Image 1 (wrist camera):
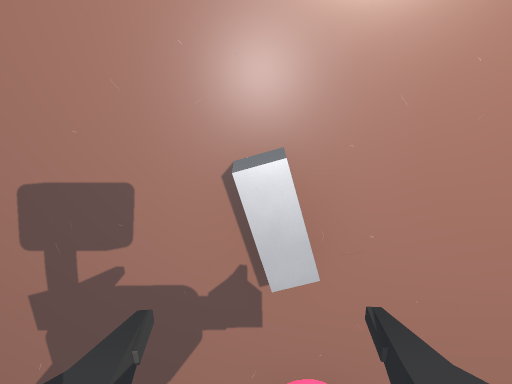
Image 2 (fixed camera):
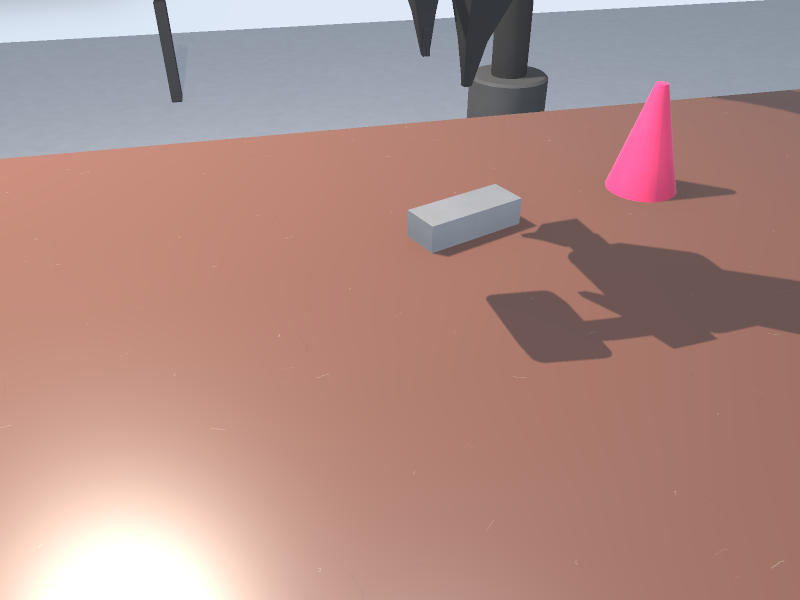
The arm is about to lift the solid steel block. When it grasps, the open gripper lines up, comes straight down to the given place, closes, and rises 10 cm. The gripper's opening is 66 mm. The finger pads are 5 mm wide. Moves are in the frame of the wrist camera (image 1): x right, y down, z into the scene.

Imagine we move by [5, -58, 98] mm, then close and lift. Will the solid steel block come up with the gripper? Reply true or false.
false
